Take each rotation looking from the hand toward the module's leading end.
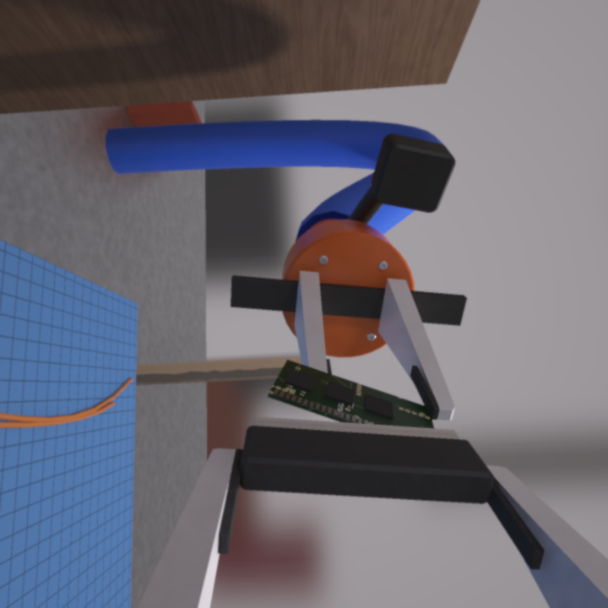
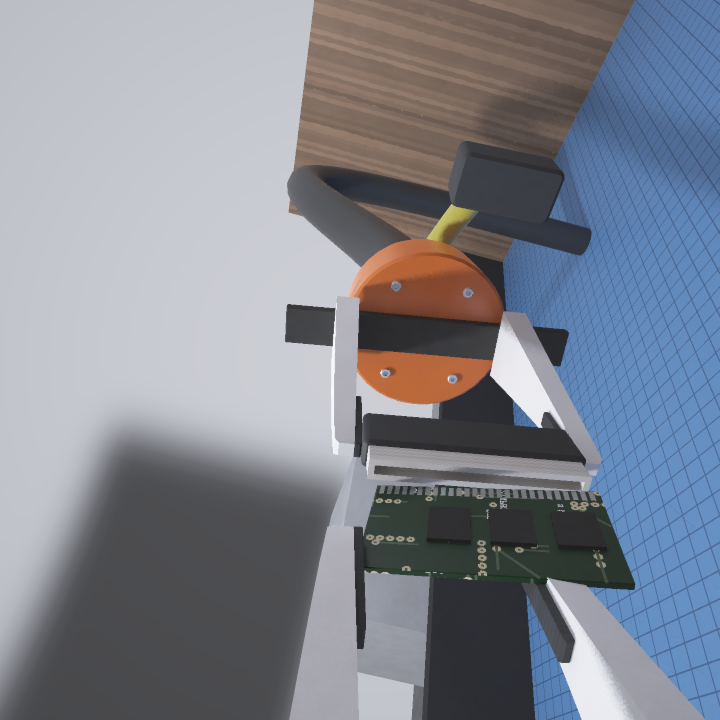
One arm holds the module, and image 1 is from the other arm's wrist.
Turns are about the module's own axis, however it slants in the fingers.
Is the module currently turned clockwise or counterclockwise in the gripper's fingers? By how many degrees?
11 deg counterclockwise
